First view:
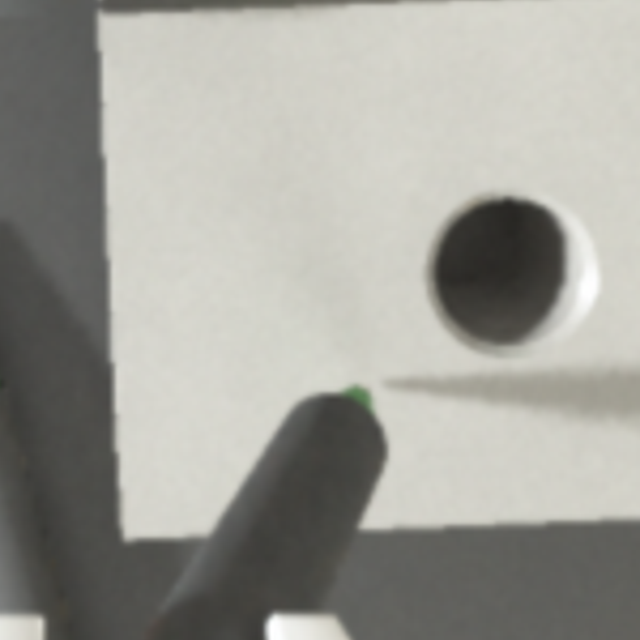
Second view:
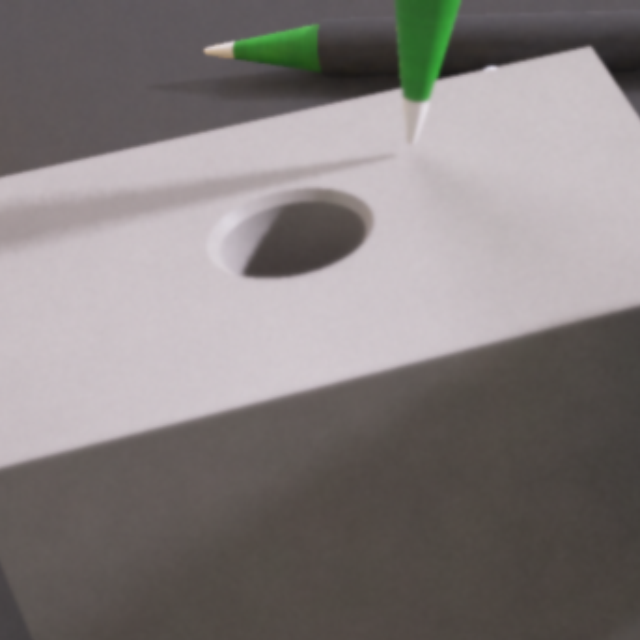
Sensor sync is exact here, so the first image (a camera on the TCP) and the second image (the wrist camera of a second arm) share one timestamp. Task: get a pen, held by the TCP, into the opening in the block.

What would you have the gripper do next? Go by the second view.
Tilt the pen's back end 15 deg left, pivoting on its leading end. Shift the pen 13.8 mm left and 11.3 mm to the near side. Then slide it straight in.
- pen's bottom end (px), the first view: (365, 386)
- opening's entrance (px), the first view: (511, 273)
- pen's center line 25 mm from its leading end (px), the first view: (325, 460)
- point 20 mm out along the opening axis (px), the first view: (559, 318)
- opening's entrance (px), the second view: (290, 231)
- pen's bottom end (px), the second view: (410, 142)
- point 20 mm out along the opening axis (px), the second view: (246, 49)
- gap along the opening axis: 1.2 mm
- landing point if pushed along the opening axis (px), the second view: (412, 152)
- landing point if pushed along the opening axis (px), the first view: (363, 383)
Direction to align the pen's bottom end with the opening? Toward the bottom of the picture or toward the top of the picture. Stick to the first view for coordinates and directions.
up
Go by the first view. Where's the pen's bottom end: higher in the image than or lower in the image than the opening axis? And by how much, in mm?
10.7 mm lower
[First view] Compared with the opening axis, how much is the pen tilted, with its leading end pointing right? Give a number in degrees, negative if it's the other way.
16
